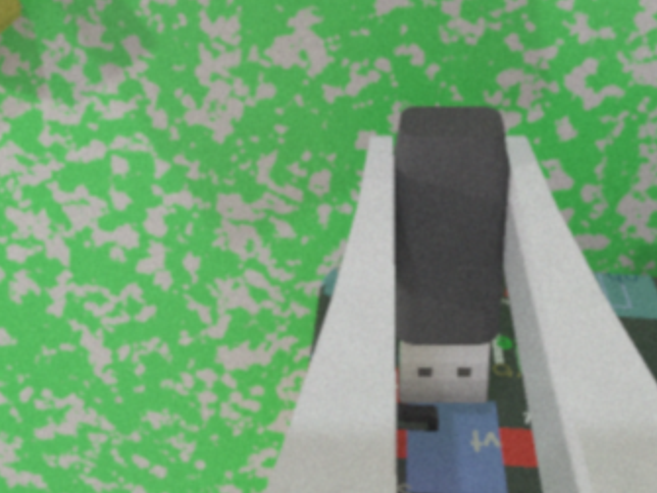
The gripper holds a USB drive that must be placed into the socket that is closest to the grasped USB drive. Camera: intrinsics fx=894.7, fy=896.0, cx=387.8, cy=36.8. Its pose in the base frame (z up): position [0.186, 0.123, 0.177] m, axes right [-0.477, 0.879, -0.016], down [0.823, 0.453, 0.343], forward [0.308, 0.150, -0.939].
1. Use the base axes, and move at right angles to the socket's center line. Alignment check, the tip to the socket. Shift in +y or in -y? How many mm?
-y, 5.6 mm
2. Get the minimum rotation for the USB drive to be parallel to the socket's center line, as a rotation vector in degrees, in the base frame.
[2, -4, -4]
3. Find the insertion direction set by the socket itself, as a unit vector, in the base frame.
[0.91, 0.41, 0.00]
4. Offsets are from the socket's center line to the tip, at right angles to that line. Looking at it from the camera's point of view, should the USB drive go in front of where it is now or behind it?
behind
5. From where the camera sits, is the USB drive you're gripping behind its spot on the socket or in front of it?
In front
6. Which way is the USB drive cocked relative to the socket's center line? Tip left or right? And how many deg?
Right, 3.7 deg
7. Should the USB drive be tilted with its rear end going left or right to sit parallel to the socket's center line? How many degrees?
Right, 3.7 deg
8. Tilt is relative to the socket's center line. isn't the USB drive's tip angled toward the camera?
no
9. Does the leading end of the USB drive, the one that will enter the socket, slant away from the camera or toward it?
away
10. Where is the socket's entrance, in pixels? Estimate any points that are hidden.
(394, 415)
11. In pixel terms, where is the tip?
(442, 391)
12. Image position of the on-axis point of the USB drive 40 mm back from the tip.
(451, 141)
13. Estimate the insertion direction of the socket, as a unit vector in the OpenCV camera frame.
[-0.07, 0.94, 0.34]
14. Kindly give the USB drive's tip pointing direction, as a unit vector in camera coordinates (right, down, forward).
[0.00, 0.91, 0.41]
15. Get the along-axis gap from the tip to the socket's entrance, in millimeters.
7.1 mm
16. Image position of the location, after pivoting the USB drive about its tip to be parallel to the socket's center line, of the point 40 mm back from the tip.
(472, 132)
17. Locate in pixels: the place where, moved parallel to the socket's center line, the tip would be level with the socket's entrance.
(437, 431)
